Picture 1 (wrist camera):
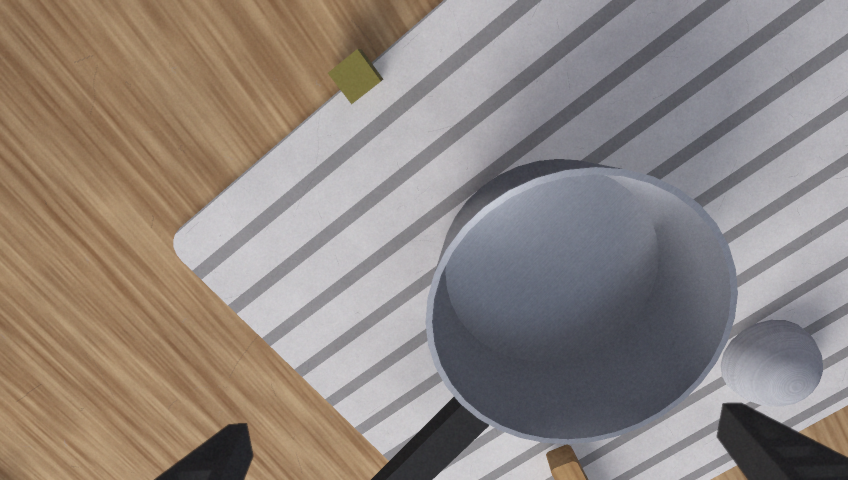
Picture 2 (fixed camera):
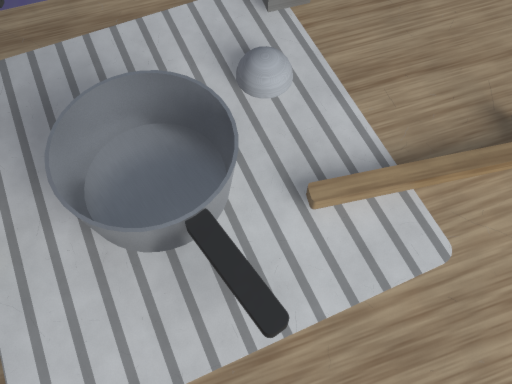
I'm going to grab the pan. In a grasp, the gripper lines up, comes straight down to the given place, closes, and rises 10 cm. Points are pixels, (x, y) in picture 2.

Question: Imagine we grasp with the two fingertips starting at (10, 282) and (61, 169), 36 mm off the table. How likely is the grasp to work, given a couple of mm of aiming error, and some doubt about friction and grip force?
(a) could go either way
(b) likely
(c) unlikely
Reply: c
